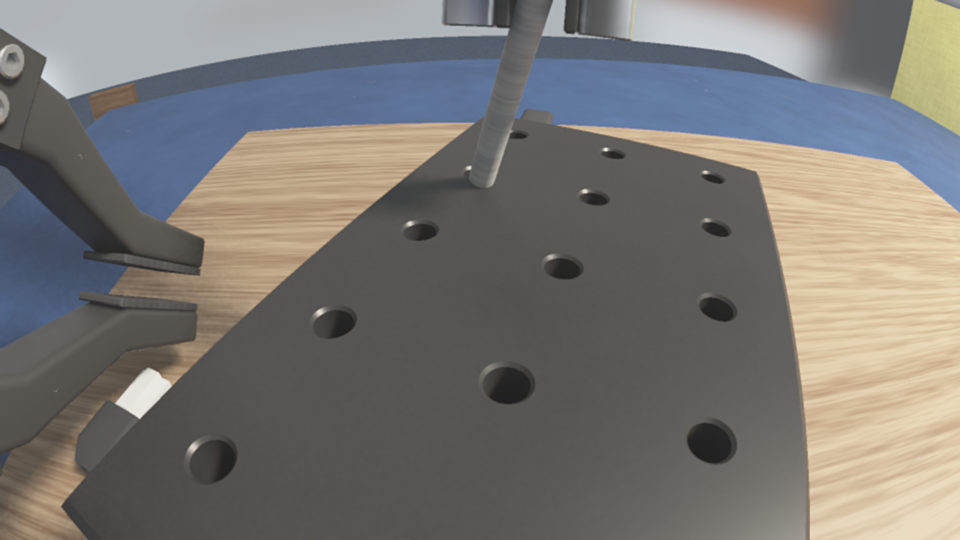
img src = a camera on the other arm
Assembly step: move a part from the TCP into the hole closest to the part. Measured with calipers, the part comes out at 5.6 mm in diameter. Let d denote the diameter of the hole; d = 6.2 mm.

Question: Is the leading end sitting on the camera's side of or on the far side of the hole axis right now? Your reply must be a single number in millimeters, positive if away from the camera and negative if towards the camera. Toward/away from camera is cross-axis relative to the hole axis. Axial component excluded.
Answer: -5.4
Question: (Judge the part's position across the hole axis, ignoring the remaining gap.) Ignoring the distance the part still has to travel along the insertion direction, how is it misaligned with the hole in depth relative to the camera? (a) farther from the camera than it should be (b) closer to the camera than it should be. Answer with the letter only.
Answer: b
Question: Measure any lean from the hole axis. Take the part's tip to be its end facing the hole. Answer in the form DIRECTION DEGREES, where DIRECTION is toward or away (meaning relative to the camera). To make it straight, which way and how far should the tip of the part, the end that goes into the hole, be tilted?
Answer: toward 18
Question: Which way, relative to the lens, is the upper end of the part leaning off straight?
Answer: Toward the lens
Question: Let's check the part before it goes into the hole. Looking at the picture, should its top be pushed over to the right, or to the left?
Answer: Left
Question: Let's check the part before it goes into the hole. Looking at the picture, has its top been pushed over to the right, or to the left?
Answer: Right
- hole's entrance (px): [477, 172]
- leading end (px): [481, 178]
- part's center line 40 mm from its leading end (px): [531, 12]
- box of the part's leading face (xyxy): [468, 169, 494, 187]
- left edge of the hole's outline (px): [463, 171]
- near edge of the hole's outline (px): [476, 178]
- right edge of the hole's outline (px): [490, 172]
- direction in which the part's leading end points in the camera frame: [-0.21, 0.57, 0.80]
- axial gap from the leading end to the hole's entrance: 1.1 mm
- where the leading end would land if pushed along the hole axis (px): [481, 183]
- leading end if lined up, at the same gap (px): [477, 167]
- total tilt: 21°
